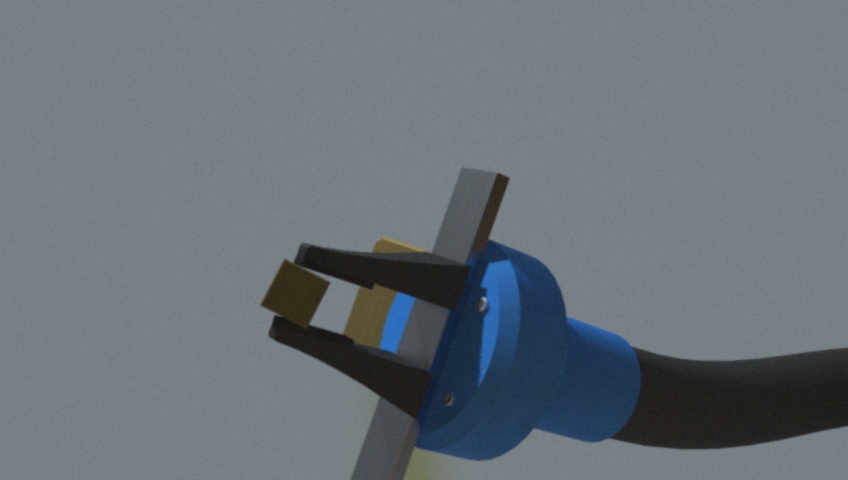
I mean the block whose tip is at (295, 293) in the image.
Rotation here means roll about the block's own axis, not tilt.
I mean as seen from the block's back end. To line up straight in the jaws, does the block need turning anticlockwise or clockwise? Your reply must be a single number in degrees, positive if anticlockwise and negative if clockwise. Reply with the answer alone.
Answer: -7.7
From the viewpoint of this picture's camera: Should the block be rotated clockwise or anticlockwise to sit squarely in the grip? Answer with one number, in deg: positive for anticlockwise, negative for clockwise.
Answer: 7.7
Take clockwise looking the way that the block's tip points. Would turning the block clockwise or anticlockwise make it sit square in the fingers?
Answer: Clockwise
